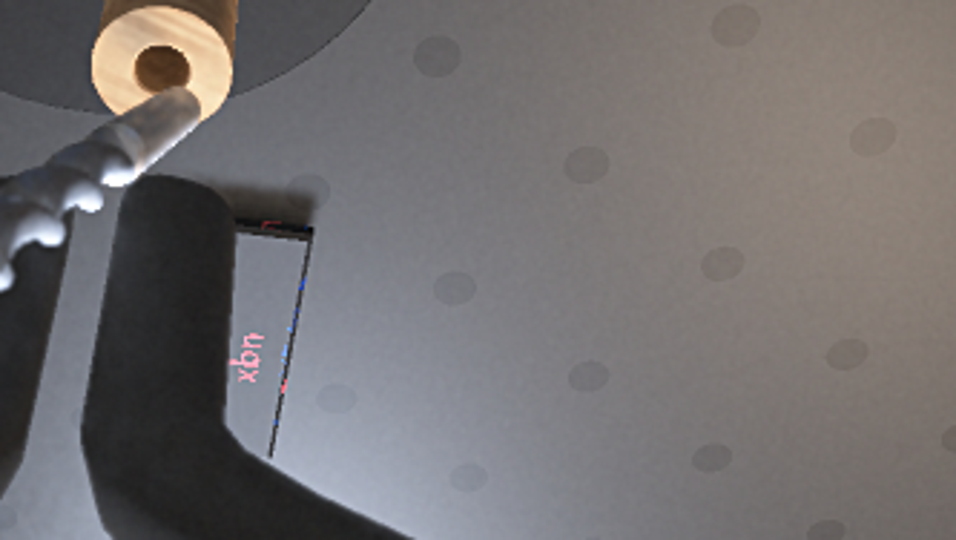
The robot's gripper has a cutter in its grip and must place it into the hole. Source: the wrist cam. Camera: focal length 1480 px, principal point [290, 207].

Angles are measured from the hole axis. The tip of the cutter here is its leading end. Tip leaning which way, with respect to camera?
Away from the camera.
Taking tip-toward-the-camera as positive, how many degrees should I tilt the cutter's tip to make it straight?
24 degrees
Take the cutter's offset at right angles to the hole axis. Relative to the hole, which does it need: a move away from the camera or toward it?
toward
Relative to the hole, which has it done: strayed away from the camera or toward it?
away
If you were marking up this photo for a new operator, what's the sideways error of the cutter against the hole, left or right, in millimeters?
Right, 1.6 mm
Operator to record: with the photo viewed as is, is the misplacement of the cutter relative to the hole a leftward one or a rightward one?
Rightward
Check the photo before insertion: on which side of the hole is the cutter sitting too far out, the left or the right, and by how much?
The right, 1.6 mm
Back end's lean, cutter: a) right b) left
b
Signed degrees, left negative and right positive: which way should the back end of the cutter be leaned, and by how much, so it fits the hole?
+8°
